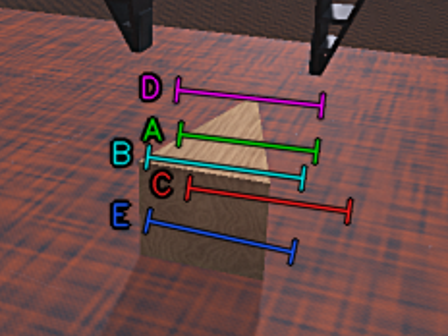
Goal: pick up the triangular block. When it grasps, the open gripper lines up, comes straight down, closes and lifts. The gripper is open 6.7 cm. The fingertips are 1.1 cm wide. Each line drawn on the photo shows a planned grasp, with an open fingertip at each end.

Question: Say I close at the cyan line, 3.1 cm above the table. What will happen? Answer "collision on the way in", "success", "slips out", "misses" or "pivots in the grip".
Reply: success
